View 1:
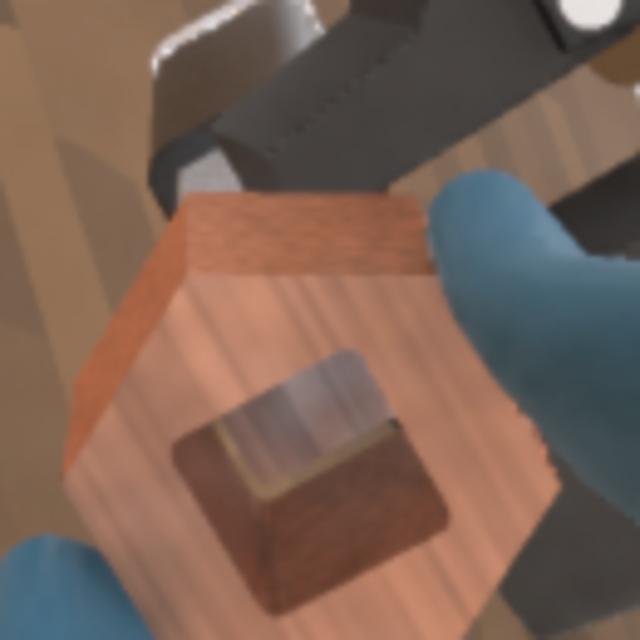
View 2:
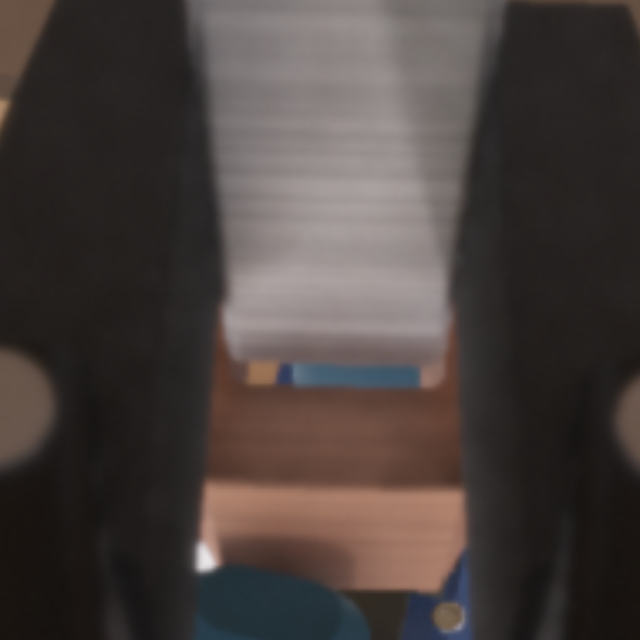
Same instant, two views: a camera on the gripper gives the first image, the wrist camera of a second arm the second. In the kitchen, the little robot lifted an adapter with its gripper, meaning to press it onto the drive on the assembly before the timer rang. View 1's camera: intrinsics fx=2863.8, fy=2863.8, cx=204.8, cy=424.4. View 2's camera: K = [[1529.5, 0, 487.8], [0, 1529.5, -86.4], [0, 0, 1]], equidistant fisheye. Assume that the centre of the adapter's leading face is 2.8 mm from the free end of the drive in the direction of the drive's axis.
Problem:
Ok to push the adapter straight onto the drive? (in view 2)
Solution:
Yes. It's lined up and straight, so guide it straight on.
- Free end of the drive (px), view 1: (295, 369)
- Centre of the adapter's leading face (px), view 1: (297, 380)
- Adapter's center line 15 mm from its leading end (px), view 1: (305, 445)
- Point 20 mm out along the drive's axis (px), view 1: (307, 457)
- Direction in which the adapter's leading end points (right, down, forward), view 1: [-0.01, -0.29, 0.96]
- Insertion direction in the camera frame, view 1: [-0.01, -0.29, 0.96]
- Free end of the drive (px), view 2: (337, 268)
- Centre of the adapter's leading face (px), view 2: (337, 288)
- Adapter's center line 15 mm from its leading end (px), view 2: (334, 381)
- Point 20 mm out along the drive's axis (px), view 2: (335, 392)
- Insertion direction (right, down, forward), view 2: [0.09, -0.64, -0.76]
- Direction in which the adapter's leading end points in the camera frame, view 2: [0.10, -0.64, -0.76]
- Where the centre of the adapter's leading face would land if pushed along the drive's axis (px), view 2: (337, 268)
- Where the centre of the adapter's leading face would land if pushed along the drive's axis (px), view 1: (295, 369)
